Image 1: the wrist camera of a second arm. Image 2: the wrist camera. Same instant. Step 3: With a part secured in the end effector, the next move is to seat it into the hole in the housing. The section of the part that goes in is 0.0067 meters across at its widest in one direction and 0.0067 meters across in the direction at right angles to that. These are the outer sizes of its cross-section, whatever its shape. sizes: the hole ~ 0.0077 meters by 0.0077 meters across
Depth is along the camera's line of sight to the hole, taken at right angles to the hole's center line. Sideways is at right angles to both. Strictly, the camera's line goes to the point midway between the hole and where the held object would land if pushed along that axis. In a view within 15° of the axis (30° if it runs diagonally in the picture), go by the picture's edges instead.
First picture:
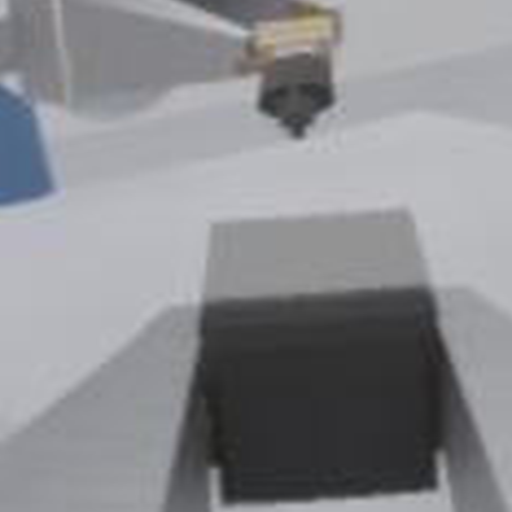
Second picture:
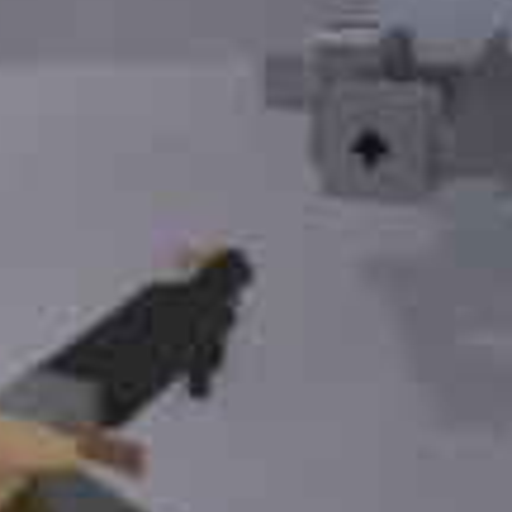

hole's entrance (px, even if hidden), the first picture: (316, 298)
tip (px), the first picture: (296, 124)
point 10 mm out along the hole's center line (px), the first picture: (313, 257)
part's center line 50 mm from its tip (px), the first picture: (295, 63)
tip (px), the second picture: (238, 264)
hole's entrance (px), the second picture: (369, 147)
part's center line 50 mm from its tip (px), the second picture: (46, 420)
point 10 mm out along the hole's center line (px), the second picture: (354, 158)
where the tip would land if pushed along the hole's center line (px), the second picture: (375, 168)
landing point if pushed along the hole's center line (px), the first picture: (306, 329)

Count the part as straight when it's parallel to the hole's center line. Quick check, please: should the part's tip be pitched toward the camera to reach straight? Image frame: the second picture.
No

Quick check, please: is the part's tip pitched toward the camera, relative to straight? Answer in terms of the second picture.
Yes

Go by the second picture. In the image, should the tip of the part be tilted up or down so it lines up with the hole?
down

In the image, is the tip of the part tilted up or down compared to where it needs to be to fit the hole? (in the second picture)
up

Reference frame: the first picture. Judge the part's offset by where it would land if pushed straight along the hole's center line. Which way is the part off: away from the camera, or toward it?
away

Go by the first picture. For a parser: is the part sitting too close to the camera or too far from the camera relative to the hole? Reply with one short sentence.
It is too far from the camera.
